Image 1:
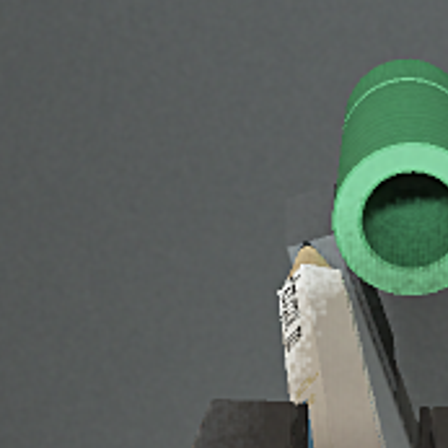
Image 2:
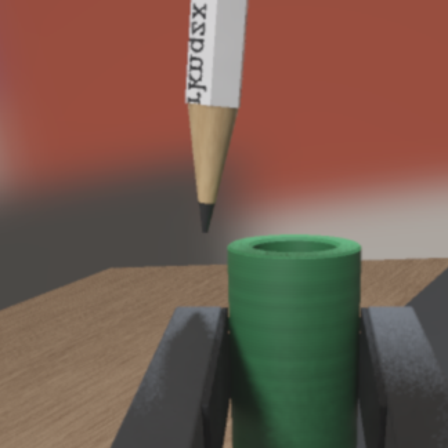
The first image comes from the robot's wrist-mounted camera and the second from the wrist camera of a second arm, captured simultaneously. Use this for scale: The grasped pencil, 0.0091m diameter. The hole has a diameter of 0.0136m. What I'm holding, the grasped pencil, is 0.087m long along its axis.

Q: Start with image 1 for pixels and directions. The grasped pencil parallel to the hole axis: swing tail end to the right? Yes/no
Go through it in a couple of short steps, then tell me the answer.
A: Leading end at [305, 244]
50 mm back along its center line: [333, 403]
If it were straight, that would be at [279, 400]
The difference has a component of 53.9 px to the right
At about 9.88 px/mm, that's 53.9 / 9.88 = 5.5 mm
Its tail end leans asin(5.5 / 50) = 6° that way, so its leading end points to the left
Answer: no
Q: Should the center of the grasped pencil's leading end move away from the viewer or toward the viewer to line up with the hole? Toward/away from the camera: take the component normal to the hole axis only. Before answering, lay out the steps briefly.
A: Image 1: leading end at [305, 244], hole at [411, 221]
Image 2: leading end at [204, 232], hole at [294, 244]
Let g be the gap along the axis, d the offset away from image 1's camera, and s the offset to the right in image 1
s ≈ -14.1 mm
In image 1 it looks 2.1 mm out along the axis: 0.3 g + 0.95 d + 0.12 s = 2.1
In image 2 it looks 1.9 mm out along the axis: 0.99 g - 0.16 d - 0.06 s = 1.9
Solving: g = 1.6 mm, d = 3.5 mm
Answer: toward
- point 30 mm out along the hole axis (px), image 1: [416, 300]
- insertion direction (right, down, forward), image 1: [0.03, -0.42, 0.91]
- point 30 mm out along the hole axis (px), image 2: [294, 44]
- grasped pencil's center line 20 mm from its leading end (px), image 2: [213, 104]
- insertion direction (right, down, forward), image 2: [0.00, 0.97, 0.25]
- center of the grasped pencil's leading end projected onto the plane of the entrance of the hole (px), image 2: [205, 242]
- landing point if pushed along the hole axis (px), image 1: [306, 240]
